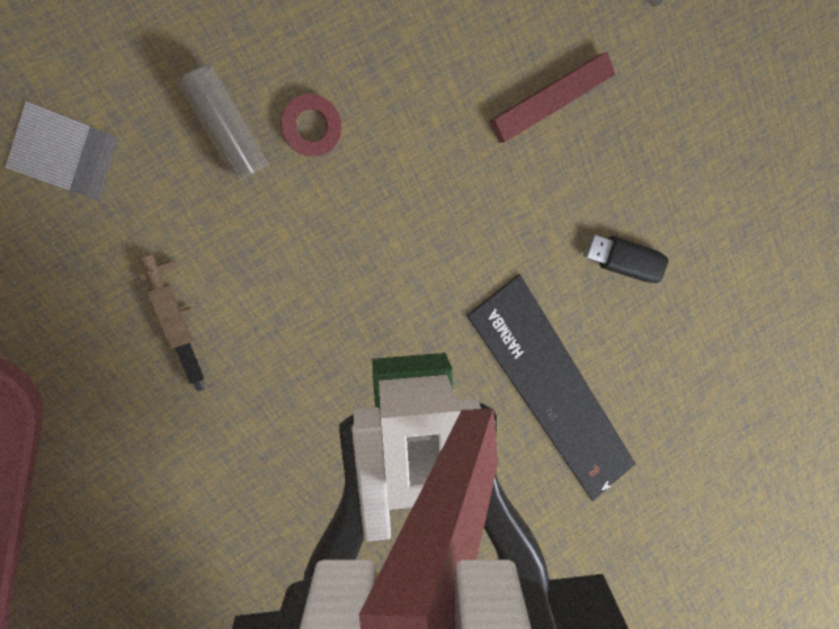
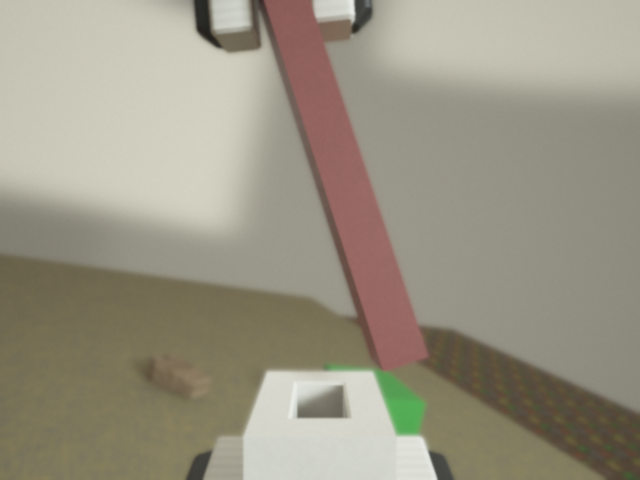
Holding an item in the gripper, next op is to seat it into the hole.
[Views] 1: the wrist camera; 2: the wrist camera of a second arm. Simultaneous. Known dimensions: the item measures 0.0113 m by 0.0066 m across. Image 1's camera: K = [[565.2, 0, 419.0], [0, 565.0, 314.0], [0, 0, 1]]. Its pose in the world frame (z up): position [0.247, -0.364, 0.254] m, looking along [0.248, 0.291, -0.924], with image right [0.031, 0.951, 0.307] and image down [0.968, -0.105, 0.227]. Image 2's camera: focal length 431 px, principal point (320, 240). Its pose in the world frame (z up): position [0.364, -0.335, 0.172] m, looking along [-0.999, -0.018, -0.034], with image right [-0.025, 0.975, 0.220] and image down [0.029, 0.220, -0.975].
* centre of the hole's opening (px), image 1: (424, 461)
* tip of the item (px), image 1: (479, 435)
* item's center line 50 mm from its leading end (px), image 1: (431, 576)
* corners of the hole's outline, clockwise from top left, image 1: (406, 437), (438, 434), (441, 484), (409, 487)
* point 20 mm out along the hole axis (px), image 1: (435, 516)
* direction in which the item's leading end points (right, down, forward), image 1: [0.22, -0.13, 0.97]
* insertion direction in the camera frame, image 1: [-0.09, -0.24, 0.97]
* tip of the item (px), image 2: (397, 357)
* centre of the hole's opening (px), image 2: (320, 398)
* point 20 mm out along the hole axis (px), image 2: (320, 249)
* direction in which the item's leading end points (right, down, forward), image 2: [0.30, 0.95, -0.10]
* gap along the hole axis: 3 mm
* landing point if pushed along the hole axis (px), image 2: (397, 380)
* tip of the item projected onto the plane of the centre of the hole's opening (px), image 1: (476, 428)
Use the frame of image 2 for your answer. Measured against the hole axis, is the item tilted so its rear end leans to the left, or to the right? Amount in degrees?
left, 18°
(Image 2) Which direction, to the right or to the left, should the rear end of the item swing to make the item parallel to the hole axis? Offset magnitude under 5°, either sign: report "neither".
right
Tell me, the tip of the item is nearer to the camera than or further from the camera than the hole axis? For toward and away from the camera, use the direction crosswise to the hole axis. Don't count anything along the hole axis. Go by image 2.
further
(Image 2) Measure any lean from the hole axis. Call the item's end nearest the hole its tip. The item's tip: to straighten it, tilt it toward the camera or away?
Away, by 6°.
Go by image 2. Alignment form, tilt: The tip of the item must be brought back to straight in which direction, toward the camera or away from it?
The tip must be brought back 6° away from the camera.
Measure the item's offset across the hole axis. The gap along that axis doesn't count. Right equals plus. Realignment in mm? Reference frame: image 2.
-11 mm
